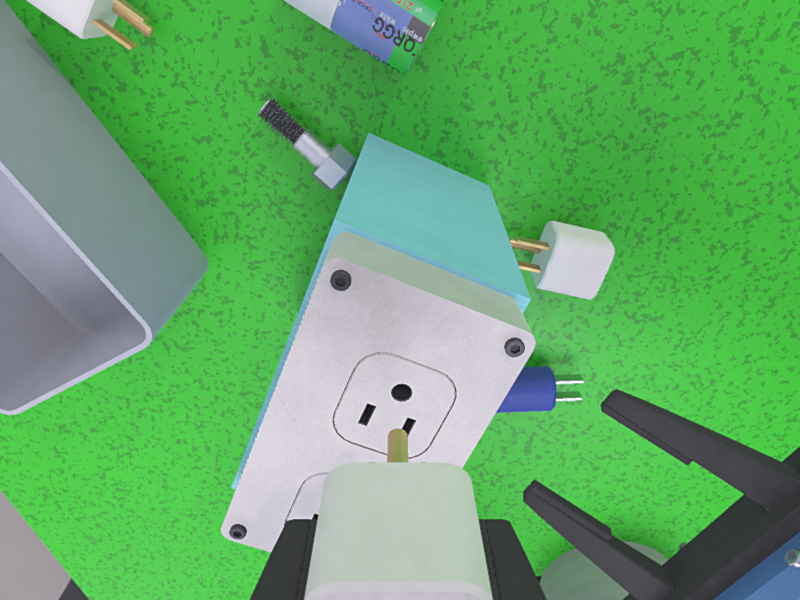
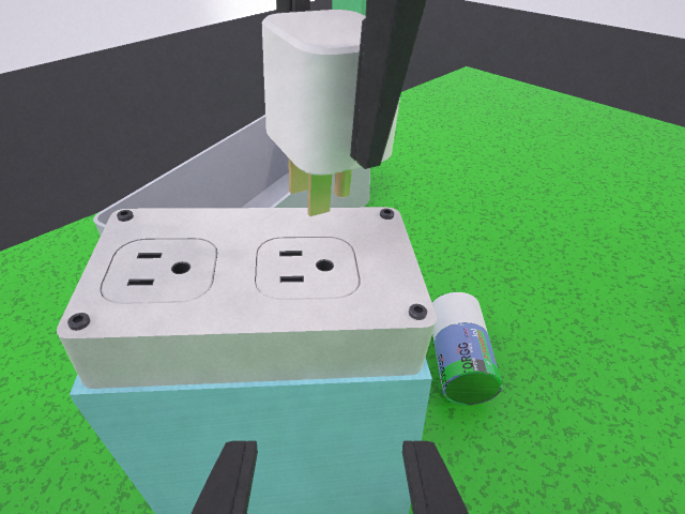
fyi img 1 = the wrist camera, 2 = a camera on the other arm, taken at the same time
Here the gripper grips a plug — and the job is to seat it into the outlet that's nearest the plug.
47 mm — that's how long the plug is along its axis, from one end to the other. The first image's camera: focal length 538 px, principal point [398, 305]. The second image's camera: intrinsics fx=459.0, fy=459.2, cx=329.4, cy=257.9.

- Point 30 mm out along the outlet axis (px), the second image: [309, 186]
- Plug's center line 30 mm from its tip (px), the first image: [398, 558]
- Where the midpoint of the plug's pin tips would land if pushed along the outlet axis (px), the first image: [397, 395]
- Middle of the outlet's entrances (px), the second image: [307, 265]
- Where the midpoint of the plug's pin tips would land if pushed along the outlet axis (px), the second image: [320, 263]
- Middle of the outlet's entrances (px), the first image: [393, 408]
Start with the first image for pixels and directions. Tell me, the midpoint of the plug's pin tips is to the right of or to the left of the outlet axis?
Right
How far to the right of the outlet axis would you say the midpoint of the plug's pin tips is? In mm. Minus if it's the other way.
1.1
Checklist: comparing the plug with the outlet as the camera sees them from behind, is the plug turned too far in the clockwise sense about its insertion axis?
No
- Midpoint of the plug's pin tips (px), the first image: [397, 454]
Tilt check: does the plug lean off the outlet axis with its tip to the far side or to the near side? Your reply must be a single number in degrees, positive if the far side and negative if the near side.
0
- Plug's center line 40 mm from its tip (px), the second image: [331, 56]
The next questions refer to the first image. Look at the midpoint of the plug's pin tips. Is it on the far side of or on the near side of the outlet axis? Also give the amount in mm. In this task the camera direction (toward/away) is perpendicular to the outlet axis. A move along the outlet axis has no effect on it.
Near side, 4.6 mm
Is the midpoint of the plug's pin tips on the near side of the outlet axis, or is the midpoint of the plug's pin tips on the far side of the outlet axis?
Near side
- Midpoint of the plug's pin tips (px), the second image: [324, 198]
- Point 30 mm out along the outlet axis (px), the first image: [392, 482]
